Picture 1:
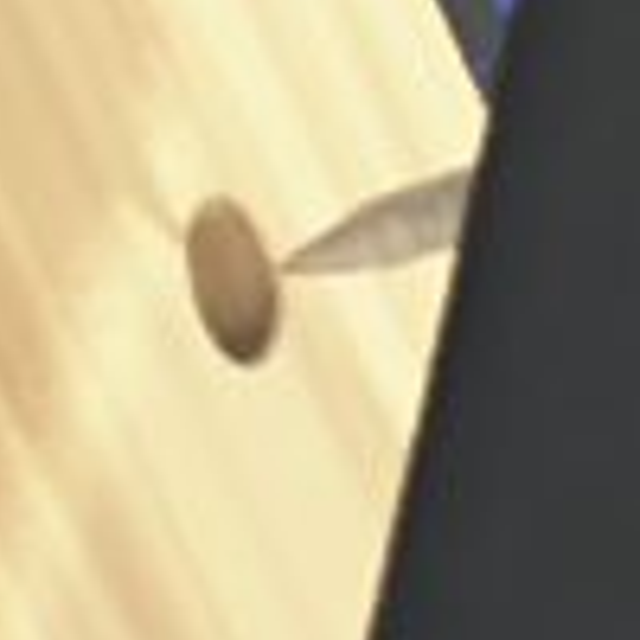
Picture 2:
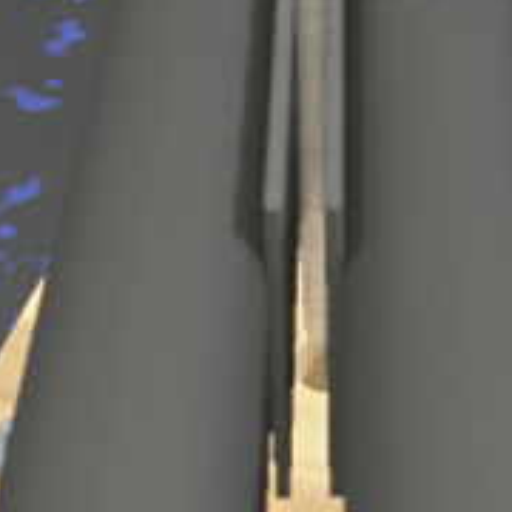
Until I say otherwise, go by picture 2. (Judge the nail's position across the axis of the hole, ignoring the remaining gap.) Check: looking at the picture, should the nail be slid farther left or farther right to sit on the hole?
Farther right
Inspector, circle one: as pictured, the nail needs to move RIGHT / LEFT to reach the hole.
Right
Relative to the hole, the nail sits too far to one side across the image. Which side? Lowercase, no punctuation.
left
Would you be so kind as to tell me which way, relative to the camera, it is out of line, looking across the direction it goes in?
Toward the camera
